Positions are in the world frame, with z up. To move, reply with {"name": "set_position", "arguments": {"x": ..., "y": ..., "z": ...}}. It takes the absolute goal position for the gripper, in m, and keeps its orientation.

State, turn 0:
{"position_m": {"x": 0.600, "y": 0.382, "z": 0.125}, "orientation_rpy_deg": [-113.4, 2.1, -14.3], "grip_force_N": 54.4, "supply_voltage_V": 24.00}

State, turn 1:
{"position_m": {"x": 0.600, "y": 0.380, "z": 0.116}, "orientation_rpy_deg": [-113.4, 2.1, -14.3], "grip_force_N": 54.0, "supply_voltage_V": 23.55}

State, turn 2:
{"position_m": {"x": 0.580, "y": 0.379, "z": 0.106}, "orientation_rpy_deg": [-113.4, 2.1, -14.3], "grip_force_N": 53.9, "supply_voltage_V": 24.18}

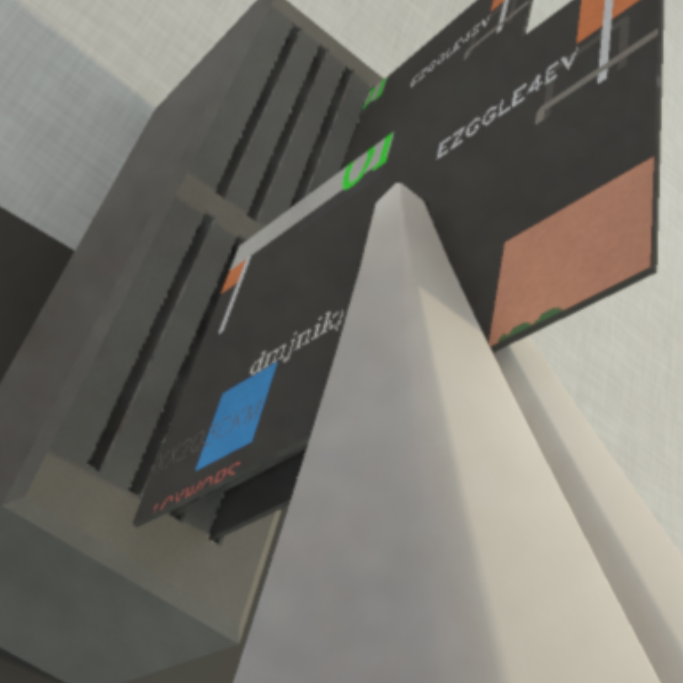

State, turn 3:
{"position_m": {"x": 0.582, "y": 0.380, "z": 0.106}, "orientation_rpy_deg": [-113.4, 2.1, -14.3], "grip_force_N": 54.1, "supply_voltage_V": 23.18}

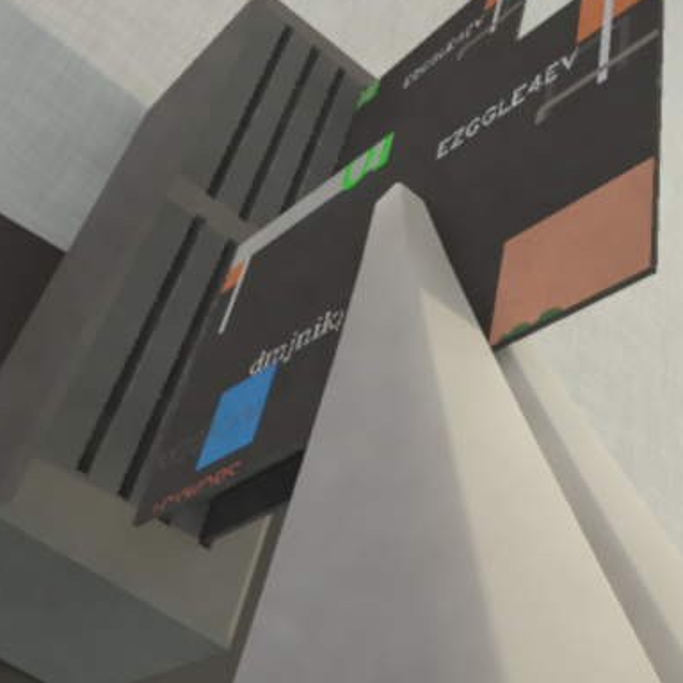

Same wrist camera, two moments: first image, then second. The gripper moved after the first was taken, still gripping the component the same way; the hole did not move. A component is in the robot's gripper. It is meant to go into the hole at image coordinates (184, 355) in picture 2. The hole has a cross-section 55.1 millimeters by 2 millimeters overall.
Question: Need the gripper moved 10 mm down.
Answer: {"name": "set_position", "arguments": {"x": 0.582, "y": 0.380, "z": 0.096}}
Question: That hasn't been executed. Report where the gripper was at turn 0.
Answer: {"x": 0.600, "y": 0.382, "z": 0.125}
